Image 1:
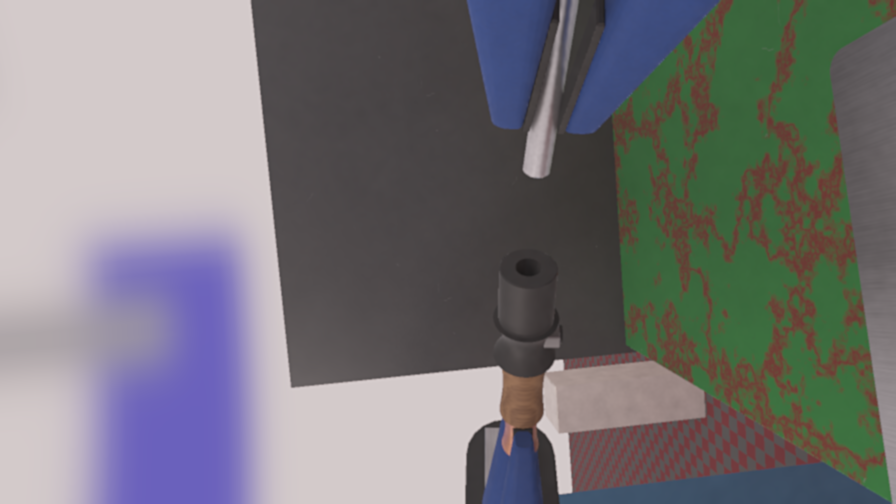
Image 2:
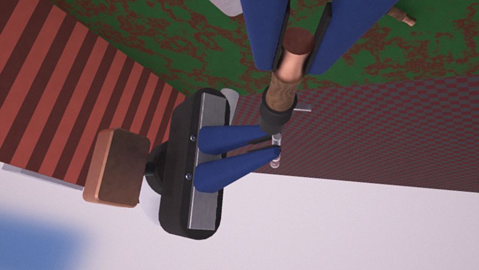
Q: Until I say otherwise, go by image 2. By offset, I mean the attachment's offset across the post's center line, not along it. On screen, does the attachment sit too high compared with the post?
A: Yes
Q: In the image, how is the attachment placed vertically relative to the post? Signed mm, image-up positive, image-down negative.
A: +1.3 mm
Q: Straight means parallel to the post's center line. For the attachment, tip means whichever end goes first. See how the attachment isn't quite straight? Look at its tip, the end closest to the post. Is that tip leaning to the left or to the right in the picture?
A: Left
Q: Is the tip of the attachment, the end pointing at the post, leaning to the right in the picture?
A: No
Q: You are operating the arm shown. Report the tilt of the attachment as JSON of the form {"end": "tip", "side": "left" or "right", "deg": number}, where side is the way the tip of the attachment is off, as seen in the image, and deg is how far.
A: {"end": "tip", "side": "left", "deg": 7}
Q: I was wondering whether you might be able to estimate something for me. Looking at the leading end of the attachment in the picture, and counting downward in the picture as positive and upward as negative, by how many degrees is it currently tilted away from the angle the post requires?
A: +5°
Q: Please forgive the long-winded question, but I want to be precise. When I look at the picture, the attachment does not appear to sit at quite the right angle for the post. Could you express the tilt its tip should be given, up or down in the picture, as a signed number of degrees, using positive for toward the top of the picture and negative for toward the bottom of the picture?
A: +5°
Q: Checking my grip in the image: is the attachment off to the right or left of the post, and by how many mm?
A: Left, 3.1 mm
